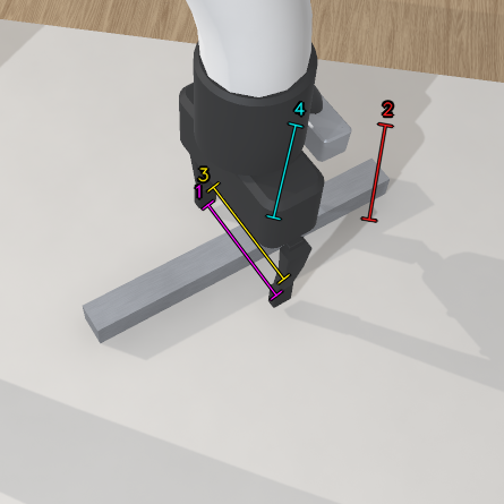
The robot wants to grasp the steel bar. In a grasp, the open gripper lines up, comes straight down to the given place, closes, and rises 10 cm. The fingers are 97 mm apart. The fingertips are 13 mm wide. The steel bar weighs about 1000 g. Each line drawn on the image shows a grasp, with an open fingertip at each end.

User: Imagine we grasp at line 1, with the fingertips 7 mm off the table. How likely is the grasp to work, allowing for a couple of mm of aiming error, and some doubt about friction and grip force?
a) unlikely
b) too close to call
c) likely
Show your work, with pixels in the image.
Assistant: Open fingertips: (208, 204) and (276, 295)
Way in: clear.
The fingers overlap it by 14 mm from their tips.
Width at the pads: 23 mm
Once gripped, the pads press on it head-on.
Weight: about 1000 g
Center of mass: (242, 246), 0 mm horizontally from the middle of where it's gripped
The pads can hold that.
Answer: c
